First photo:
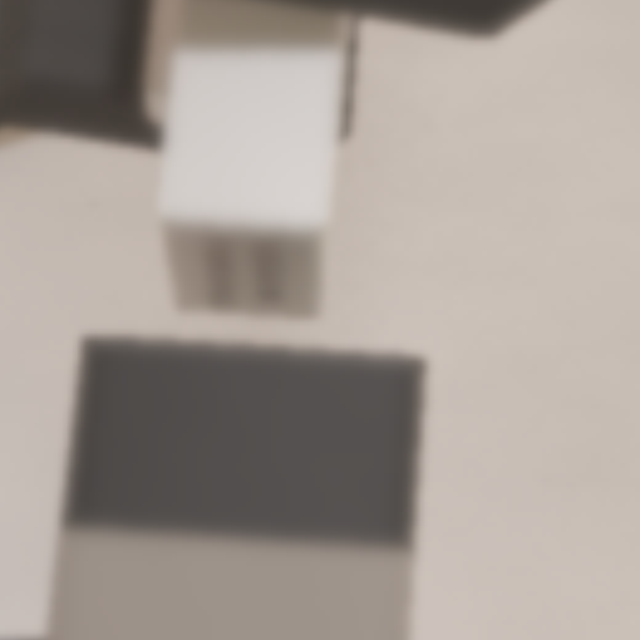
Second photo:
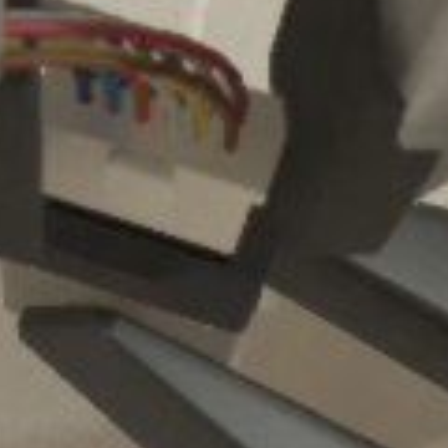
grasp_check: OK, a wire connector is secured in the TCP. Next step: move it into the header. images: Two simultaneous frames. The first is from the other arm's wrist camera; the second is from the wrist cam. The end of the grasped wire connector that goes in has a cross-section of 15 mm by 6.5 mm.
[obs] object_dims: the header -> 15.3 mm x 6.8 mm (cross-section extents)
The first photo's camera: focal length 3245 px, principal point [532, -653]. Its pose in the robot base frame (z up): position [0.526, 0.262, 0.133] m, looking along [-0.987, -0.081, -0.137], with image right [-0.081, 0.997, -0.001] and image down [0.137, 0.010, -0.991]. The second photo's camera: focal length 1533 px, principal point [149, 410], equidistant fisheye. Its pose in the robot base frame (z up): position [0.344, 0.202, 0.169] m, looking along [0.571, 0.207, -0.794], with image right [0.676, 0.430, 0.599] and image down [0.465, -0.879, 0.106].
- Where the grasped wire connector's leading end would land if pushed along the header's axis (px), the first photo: [232, 403]
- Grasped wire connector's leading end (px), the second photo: [149, 185]
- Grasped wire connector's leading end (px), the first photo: [244, 274]
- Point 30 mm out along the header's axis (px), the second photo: [175, 27]
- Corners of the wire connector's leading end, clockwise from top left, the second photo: [68, 116], [257, 178], [231, 256], [39, 192]
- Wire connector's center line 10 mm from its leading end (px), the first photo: [266, 36]
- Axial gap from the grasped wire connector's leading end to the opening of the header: 5 mm
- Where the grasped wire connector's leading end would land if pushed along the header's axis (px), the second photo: [145, 207]
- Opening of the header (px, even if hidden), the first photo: [257, 405]
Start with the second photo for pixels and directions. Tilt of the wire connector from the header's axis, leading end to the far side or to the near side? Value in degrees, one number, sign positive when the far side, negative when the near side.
0
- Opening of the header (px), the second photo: [148, 196]
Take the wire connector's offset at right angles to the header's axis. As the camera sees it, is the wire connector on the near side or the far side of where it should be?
the near side
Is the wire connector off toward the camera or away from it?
toward
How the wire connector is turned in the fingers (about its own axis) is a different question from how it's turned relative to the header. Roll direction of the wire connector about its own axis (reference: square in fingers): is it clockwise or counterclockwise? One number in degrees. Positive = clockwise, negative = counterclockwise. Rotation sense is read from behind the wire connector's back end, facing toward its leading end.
20
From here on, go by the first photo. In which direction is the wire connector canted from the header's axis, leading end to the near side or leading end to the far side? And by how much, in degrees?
0°
